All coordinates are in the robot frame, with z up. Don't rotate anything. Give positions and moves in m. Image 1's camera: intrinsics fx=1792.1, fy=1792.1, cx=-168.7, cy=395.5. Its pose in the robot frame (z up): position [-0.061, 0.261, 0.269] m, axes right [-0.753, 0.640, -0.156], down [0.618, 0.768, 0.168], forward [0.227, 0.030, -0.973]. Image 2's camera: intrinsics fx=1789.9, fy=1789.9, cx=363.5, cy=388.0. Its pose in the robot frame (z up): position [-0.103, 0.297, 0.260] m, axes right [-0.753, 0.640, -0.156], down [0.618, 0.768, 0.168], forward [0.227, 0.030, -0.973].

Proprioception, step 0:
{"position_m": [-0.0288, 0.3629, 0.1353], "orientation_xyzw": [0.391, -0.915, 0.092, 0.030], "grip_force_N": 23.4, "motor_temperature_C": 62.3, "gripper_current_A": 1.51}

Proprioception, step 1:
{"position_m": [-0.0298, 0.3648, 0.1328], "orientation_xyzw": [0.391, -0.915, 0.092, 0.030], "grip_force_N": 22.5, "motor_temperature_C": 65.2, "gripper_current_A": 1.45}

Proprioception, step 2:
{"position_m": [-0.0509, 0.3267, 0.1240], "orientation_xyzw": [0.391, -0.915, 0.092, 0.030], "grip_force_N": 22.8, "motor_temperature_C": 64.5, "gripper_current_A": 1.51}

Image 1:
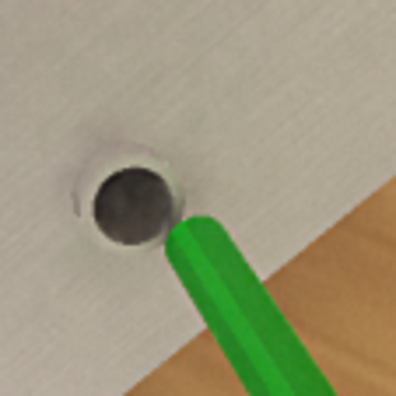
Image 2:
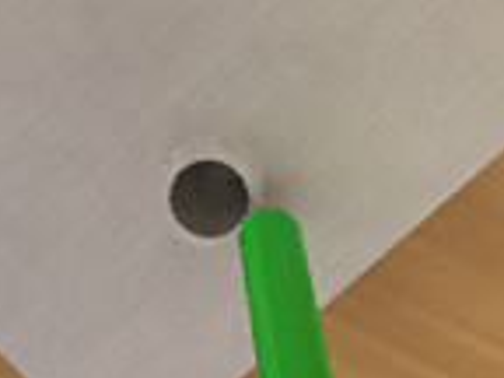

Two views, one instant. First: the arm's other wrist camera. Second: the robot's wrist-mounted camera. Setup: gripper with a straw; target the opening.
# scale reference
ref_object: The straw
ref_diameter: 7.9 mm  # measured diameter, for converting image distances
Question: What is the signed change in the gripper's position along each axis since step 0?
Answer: [-0.0221, -0.0362, -0.0113]

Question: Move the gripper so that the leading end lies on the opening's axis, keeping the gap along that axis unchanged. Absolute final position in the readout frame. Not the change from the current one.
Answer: [-0.0479, 0.3190, 0.1260]
